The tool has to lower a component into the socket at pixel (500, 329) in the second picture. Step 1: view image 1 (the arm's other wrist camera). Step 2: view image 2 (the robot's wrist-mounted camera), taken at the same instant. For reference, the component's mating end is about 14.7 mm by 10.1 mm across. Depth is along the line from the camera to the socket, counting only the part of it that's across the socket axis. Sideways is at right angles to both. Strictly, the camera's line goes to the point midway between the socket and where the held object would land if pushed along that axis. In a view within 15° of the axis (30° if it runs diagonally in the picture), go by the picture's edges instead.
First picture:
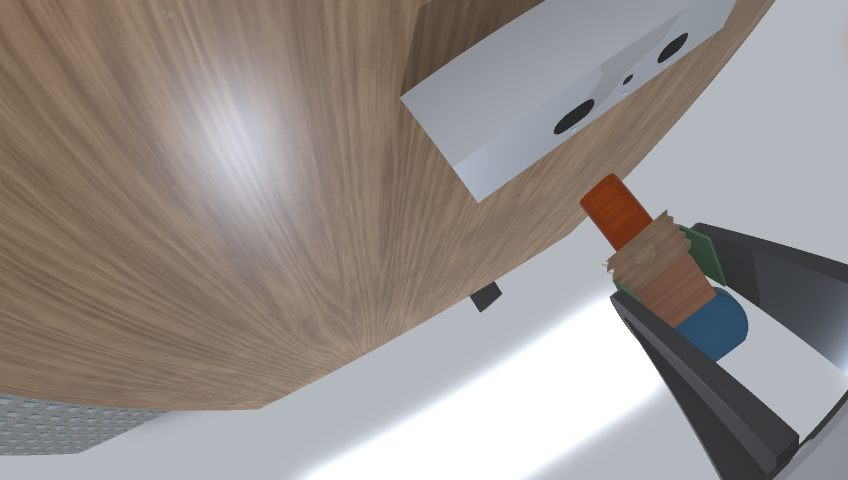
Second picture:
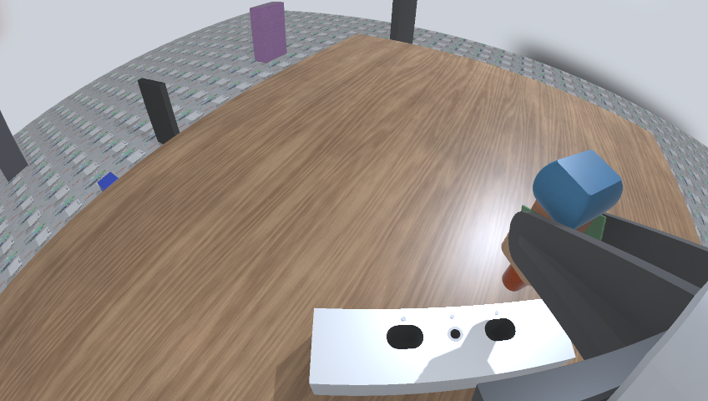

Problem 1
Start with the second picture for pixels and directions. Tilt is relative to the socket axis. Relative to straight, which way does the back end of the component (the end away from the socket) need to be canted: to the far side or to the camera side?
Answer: Far side
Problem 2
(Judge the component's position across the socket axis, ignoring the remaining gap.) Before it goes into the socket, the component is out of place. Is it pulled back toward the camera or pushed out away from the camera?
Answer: Pushed out
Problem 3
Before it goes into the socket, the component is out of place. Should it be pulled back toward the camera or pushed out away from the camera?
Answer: Pulled back
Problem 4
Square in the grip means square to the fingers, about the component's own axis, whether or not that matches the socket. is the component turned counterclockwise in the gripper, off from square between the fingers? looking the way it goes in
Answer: yes
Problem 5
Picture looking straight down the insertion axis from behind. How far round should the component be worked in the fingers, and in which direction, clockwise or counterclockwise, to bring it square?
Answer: 20° clockwise
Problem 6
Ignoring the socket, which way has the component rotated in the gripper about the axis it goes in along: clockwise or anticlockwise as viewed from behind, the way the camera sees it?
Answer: anticlockwise
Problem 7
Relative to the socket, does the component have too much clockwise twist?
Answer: No.
